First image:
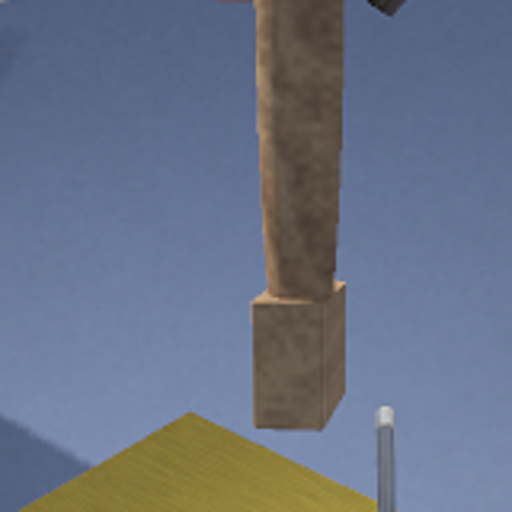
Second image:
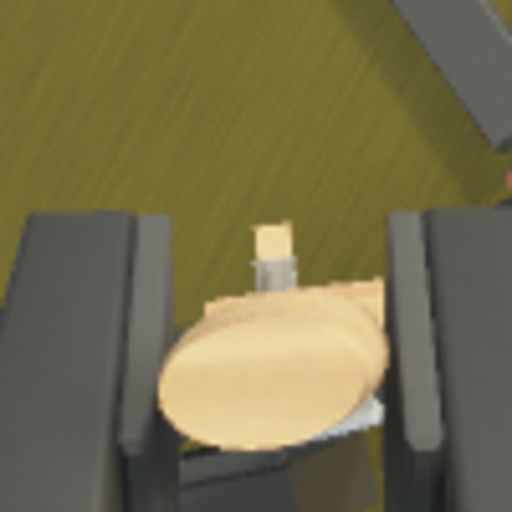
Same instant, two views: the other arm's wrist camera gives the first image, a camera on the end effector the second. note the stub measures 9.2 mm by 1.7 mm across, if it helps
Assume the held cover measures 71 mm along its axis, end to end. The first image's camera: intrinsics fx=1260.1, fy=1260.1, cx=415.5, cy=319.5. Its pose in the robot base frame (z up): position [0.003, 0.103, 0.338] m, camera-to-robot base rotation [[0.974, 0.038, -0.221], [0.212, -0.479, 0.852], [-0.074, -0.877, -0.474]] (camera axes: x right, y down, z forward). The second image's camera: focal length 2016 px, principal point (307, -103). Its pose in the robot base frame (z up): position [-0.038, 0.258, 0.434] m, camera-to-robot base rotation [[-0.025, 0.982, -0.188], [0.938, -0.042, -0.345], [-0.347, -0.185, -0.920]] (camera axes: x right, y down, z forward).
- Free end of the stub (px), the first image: (385, 414)
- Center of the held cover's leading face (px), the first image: (301, 411)
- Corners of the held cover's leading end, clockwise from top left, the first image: (281, 393), (345, 395), (324, 432), (251, 429)
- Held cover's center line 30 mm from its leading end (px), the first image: (300, 92)
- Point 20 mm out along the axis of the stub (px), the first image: (381, 205)
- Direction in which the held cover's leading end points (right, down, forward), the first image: [-0.01, 0.98, 0.18]
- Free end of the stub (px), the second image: (331, 424)
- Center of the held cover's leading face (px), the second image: (303, 329)
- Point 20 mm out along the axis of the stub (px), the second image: (338, 437)
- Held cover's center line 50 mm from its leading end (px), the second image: (279, 361)
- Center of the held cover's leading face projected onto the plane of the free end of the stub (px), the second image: (303, 329)
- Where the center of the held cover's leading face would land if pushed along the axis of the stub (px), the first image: (301, 417)
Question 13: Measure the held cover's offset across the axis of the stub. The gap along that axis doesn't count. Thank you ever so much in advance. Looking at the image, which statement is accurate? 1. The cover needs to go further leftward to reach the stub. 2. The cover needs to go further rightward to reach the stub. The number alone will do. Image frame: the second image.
2
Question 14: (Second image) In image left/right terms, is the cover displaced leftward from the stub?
Yes
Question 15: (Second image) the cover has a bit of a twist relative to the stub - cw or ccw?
cw
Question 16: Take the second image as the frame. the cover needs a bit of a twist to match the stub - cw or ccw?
ccw
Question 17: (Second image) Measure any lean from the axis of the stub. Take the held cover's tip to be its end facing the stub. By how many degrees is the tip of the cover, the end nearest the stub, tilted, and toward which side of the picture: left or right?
2° to the right
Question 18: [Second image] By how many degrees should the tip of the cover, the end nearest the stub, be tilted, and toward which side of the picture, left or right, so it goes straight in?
2° to the left
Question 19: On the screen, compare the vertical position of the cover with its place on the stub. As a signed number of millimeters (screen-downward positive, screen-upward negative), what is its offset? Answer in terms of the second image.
-7.7 mm
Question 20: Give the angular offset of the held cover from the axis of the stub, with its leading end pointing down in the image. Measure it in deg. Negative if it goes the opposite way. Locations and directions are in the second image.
-2
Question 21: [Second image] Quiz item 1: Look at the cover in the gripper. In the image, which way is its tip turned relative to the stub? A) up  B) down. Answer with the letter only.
A
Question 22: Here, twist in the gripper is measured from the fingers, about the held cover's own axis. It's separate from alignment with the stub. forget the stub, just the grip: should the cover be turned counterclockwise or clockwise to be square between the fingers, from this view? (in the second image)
clockwise
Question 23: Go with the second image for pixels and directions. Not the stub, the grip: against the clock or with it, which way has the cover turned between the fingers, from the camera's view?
against
